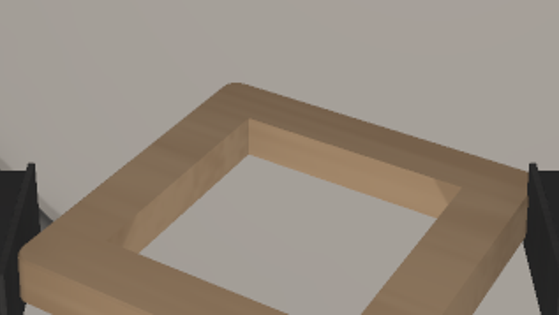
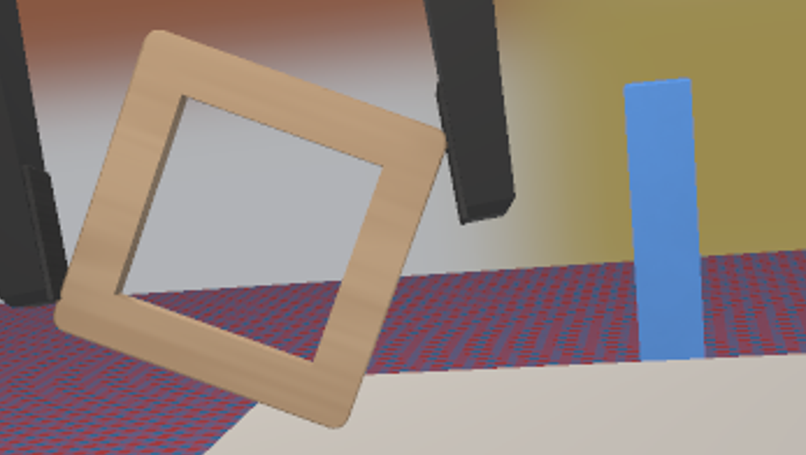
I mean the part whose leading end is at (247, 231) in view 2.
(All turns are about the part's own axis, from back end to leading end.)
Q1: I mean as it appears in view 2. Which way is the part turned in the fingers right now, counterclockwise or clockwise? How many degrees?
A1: 31° clockwise
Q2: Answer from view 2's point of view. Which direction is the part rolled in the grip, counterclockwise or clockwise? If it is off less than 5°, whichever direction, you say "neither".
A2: clockwise
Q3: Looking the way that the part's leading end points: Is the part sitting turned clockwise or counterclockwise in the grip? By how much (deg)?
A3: 31° counterclockwise
